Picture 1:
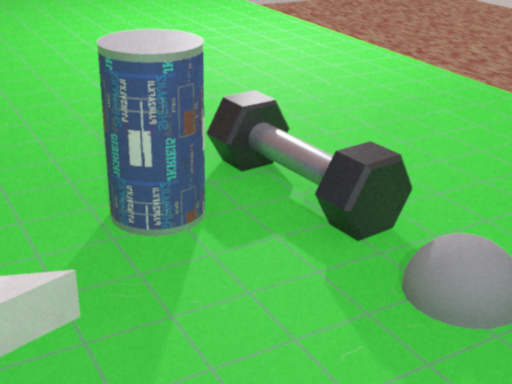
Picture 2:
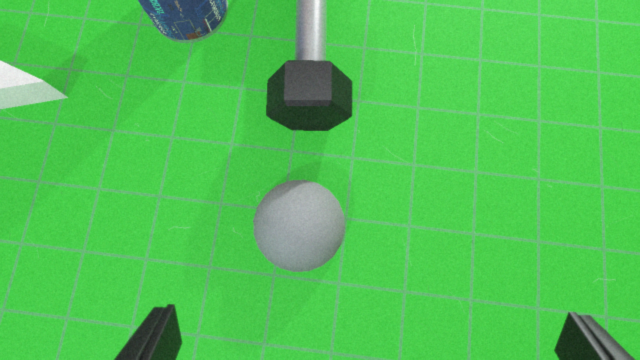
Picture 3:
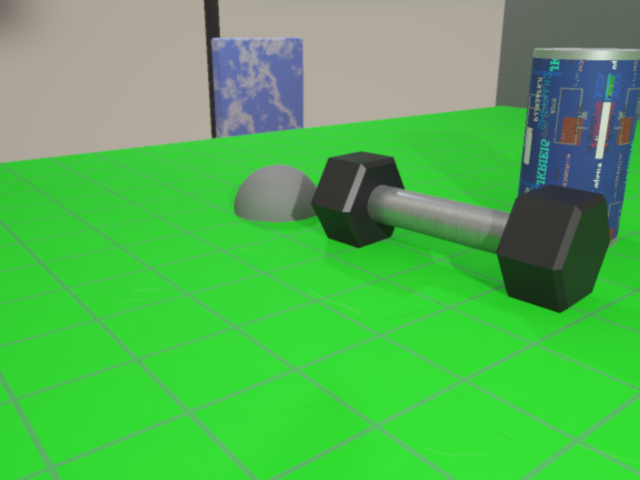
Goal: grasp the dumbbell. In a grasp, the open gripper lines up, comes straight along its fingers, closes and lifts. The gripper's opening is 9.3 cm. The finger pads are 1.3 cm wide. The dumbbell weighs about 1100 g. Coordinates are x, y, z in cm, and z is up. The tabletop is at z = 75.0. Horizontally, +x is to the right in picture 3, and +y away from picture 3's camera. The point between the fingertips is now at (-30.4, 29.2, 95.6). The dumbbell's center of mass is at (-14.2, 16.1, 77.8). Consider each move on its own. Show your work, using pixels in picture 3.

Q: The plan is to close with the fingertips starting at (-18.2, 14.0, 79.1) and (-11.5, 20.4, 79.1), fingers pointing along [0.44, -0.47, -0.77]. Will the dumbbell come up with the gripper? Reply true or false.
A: Open fingertips: (381, 207) and (475, 181)
Their height above the table: 4.1 cm
Way in: clear.
The fingers overlap it by 0.3 cm from their tips.
They meet a corner or a slope.
That's too steep for friction to hold.
Answer: false

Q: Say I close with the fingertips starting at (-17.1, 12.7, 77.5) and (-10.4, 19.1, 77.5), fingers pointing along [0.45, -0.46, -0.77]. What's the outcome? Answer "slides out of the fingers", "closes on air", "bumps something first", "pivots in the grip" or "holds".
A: Open fingertips: (403, 242) and (494, 209)
Their height above the table: 2.5 cm
Way in: clear.
The fingers overlap it by 2.4 cm from their tips.
Width at the pads: 2.3 cm
Once gripped, the pads press on it head-on.
Weight: about 1100 g
Center of mass: (445, 219)
The pads can hold that.
Answer: holds
